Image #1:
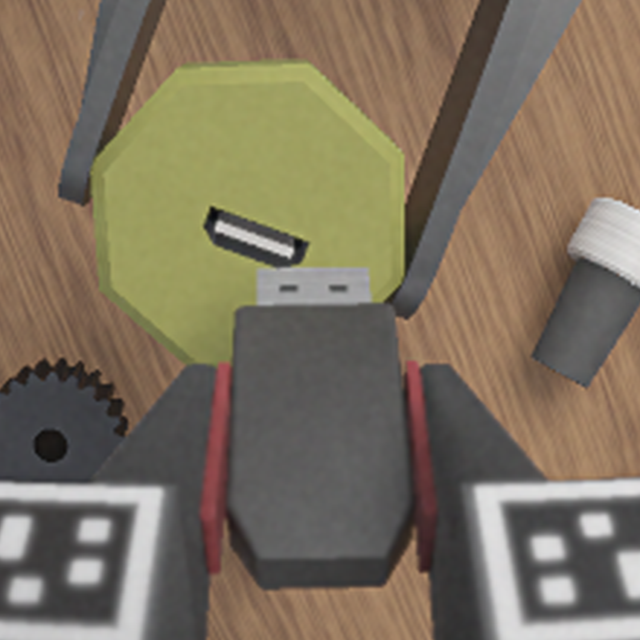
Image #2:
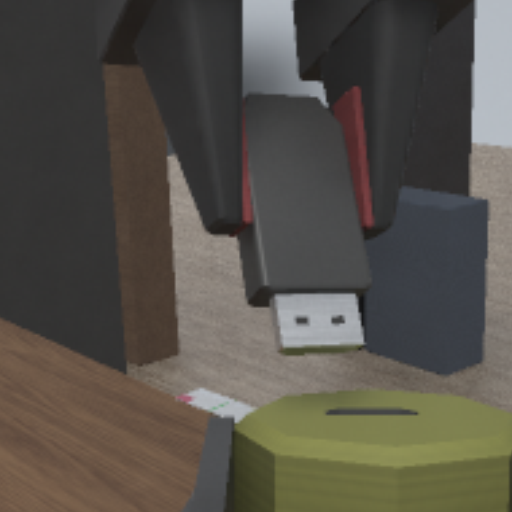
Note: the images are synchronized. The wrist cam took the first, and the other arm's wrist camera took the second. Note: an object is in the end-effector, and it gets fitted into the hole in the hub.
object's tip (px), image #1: (313, 279)
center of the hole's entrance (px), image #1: (254, 240)
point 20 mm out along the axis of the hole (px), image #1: (250, 278)
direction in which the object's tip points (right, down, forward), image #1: [-0.03, -0.65, 0.76]
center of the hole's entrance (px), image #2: (371, 411)
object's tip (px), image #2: (319, 350)
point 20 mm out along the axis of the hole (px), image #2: (372, 286)
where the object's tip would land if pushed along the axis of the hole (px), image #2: (318, 411)
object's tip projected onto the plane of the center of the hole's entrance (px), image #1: (310, 261)

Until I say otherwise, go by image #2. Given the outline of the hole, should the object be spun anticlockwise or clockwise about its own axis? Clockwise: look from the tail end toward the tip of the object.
clockwise

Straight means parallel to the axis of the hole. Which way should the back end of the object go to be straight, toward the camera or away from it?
Toward the camera, by 24°.

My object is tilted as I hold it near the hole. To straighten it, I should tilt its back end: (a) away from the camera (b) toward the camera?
b
